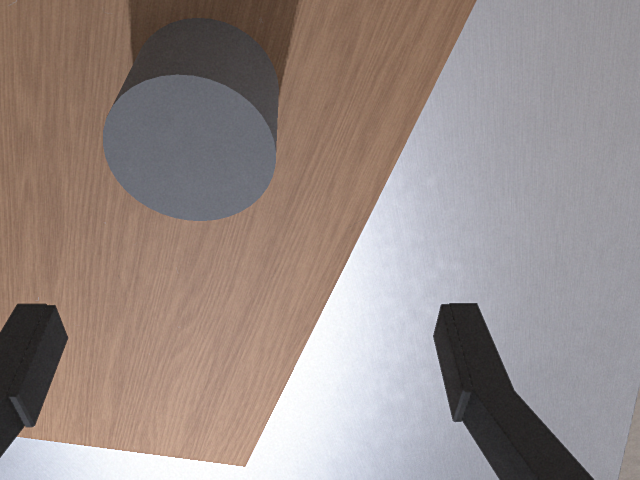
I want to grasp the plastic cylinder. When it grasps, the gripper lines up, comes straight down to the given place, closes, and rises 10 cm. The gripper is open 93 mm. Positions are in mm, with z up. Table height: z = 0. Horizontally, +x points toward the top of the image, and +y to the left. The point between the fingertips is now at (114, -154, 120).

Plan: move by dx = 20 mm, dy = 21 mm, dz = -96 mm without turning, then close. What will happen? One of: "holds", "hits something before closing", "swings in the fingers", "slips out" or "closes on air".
holds
